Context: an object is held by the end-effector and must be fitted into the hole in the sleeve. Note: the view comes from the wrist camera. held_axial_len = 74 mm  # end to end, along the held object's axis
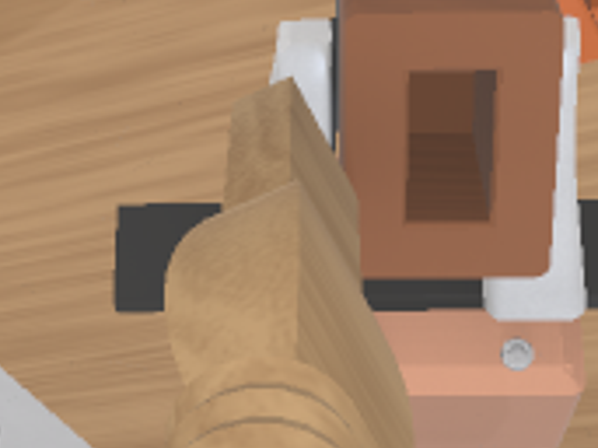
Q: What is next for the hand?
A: Turn the object 25° clockwise, as seen from its rear end. Move the object 15.8 mm right and 2.0 mm to the far side. Then slide it straight in.

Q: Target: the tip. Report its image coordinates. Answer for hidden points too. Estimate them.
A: (295, 146)

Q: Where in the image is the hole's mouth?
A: (450, 150)

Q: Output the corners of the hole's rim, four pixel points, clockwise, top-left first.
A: (408, 73), (497, 72), (490, 224), (405, 225)

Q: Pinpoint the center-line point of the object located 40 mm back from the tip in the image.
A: (291, 364)

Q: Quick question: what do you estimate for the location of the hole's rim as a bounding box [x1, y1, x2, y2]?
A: [405, 72, 497, 225]

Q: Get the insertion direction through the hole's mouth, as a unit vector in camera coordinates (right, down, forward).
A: [0.03, -0.46, 0.89]

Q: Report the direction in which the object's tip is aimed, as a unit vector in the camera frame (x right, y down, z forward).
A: [0.04, -0.46, 0.89]

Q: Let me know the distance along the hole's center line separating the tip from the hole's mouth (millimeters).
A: 0.2 mm

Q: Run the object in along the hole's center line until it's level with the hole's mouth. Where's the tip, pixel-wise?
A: (295, 145)

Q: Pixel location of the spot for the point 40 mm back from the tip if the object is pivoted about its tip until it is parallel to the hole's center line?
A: (294, 364)
